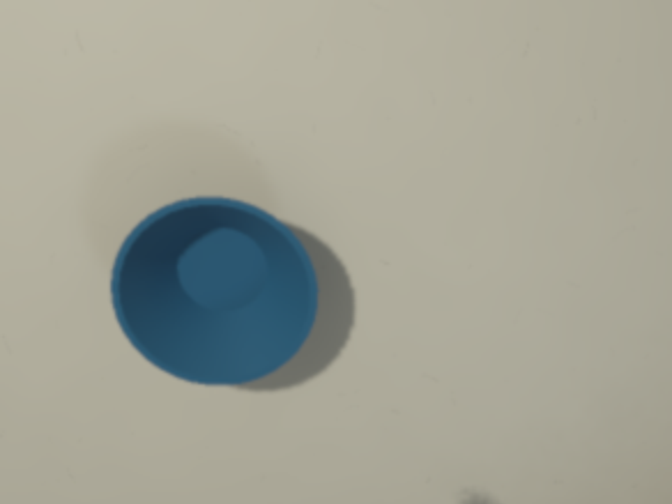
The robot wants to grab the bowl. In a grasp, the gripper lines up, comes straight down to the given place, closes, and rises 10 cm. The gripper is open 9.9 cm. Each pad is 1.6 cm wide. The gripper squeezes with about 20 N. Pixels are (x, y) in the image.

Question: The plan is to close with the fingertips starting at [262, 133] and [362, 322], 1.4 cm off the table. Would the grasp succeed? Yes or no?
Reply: No
